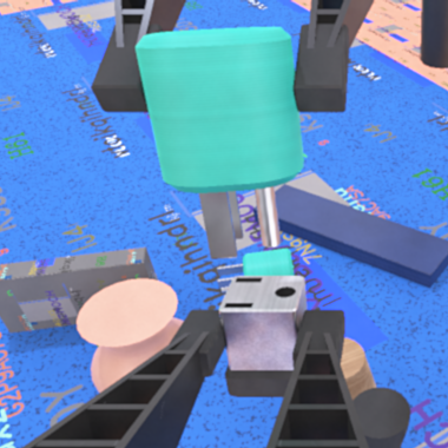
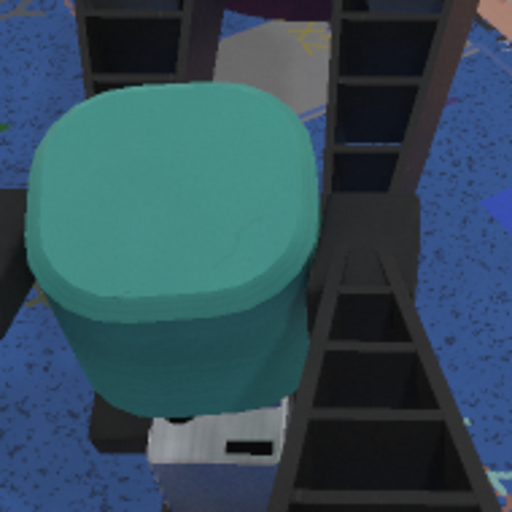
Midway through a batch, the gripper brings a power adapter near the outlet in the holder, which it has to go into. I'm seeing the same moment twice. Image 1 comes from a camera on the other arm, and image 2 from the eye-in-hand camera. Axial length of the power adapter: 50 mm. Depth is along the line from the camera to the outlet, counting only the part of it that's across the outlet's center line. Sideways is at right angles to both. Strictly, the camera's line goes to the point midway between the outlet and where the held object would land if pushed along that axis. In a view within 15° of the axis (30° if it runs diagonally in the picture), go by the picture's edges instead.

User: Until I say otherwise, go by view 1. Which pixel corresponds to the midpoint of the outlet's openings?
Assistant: [263, 292]
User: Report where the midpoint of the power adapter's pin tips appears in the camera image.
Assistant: [248, 246]
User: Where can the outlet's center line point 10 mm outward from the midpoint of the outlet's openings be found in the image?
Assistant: [258, 258]
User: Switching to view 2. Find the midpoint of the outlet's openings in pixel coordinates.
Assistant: [219, 408]
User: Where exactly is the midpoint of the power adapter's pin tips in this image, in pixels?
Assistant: [221, 365]
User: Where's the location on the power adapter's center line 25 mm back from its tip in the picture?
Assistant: [199, 288]
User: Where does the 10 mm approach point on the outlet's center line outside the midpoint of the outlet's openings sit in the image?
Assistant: [209, 376]
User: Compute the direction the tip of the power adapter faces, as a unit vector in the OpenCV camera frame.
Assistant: [-0.04, 0.51, 0.86]
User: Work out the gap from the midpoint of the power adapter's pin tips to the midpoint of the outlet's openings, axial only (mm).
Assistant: 13.4
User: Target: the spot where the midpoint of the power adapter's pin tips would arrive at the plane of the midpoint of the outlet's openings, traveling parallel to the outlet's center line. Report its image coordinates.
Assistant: [234, 409]
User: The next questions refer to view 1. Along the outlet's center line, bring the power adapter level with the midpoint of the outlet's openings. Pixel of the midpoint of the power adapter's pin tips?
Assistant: [254, 291]
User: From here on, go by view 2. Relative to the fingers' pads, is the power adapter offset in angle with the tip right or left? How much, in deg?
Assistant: 2 deg left
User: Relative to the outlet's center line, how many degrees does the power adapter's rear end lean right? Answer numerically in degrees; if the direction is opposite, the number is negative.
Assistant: 0
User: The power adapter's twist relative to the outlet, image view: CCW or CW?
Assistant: CCW
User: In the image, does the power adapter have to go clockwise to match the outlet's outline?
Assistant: Yes.
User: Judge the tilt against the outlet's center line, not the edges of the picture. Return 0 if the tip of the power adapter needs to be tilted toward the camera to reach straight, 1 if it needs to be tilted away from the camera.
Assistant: 0
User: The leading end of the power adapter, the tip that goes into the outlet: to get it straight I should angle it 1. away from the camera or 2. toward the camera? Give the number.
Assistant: 2
